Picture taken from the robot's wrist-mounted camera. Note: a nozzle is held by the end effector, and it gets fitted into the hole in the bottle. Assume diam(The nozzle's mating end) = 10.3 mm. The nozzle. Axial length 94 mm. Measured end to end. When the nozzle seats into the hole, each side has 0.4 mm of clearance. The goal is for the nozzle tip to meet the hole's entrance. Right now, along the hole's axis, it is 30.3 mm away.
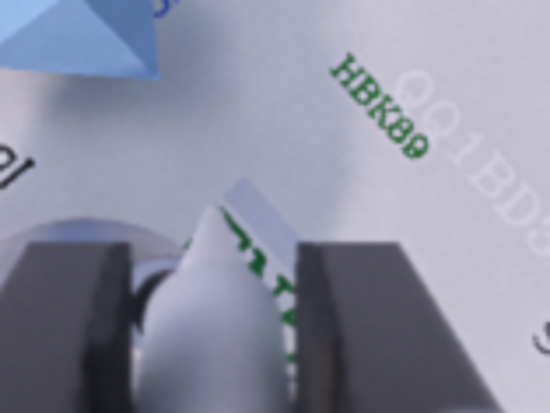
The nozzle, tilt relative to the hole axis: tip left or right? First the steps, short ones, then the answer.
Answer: Tip at [213, 213]
50 mm back along its center line: [213, 331]
If it were straight, that would be at [321, 94]
The difference has a component of 95.6 px left
At about 10.58 px/mm, that's 95.6 / 10.58 = 9.0 mm
Its back end leans asin(9.0 / 50) = 10° that way, so its tip points right
Answer: right
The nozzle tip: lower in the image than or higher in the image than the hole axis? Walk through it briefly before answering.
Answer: Tip at [213, 213], hole at [171, 309]
Gap along the axis ≈ 30.3 mm
Pushed straight in, it lands at [168, 263]
Its miss has a component of 45.8 px up in the image
Scale that way ≈ 7.38 px/mm
Offset = 45.8 / 7.38 = 6.2 mm
Answer: higher
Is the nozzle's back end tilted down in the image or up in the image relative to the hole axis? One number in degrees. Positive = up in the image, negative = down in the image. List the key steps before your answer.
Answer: Tip at [213, 213]
50 mm back along its center line: [213, 331]
If it were straight, that would be at [321, 94]
The difference has a component of 227.0 px down in the image
At about 10.56 px/mm, that's 227.0 / 10.56 = 21.5 mm
Its back end leans asin(21.5 / 50) = 25° that way, so its tip points up in the image
Answer: -25
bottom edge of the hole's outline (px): [171, 350]
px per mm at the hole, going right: 7.4
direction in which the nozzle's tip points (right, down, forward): [0.00, -0.22, 0.98]
